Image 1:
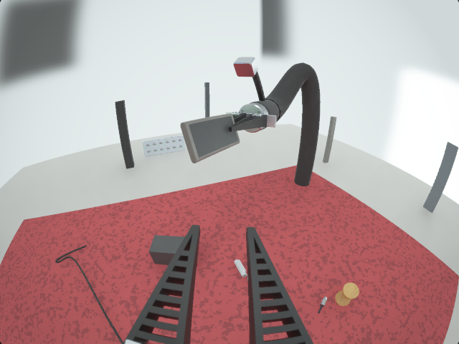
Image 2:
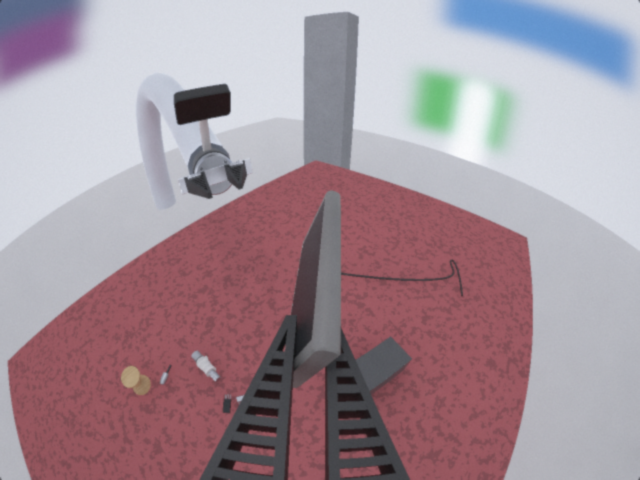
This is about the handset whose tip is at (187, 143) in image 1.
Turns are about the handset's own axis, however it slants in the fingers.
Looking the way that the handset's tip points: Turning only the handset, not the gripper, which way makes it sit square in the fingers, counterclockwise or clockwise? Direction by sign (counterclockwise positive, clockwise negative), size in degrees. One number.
19

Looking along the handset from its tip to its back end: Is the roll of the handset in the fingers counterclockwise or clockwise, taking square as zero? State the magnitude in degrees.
Counterclockwise, 19°

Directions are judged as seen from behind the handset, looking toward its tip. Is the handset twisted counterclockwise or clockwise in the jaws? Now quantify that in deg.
Clockwise, 19°

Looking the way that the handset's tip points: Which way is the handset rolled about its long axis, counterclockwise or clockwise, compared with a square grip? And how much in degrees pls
Clockwise, 19°
